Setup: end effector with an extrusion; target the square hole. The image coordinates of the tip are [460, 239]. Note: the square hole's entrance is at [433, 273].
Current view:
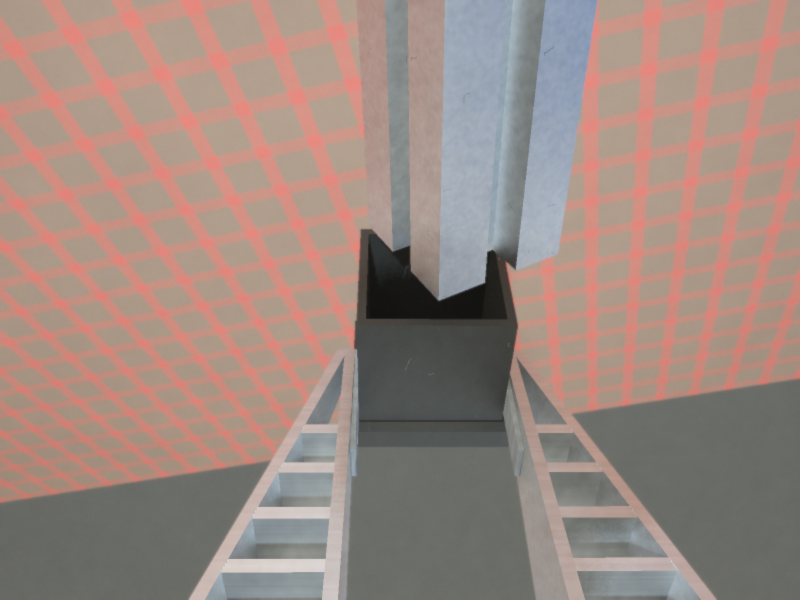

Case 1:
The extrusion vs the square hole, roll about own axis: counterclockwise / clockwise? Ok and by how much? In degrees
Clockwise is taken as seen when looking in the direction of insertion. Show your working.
Across its tip, its midline runs from [401, 260] to [516, 219]
Matched to the square hole, that would run from [392, 241] to [528, 238]
So it's rolled about 29° counterclockwise
=> Counterclockwise, 29°
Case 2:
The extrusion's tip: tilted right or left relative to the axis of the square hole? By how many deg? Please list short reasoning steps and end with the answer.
Tip at [460, 239]
30 mm back along its center line: [469, 36]
If it were straight, that would be at [478, 38]
The difference has a component of 9.1 px left
At about 8.38 px/mm, that's 9.1 / 8.38 = 1.1 mm
Its tail end leans asin(1.1 / 30) = 2° that way, so its tip points right
=> Right, 2°
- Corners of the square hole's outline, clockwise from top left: [368, 234], [492, 234], [507, 319], [365, 319]
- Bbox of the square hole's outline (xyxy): [365, 234, 507, 319]
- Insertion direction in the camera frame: [-0.02, 0.75, 0.66]
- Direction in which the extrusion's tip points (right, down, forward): [0.02, 0.76, 0.65]
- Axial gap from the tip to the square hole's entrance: 6.7 mm
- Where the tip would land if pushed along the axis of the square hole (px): [457, 274]
